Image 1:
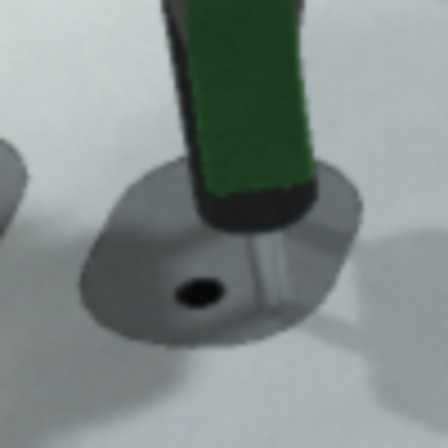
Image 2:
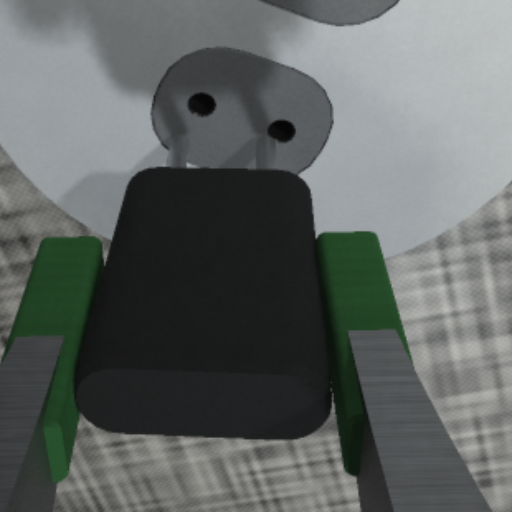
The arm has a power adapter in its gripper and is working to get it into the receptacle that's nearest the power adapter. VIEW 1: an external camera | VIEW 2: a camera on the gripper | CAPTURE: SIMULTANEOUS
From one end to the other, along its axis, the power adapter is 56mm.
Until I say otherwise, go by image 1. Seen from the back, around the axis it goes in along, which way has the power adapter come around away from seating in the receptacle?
Counterclockwise
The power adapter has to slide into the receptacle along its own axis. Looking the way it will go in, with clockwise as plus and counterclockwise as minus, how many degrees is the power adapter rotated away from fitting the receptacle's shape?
-22°
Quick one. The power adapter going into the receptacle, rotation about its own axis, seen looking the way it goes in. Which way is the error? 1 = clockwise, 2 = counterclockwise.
2
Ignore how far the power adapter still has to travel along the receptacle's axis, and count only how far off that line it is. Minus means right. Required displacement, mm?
5.1 mm
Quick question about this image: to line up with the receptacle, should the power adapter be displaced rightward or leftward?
It should be displaced leftward.
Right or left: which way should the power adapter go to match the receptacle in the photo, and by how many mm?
Left, 5.1 mm
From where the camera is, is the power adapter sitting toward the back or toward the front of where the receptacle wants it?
front
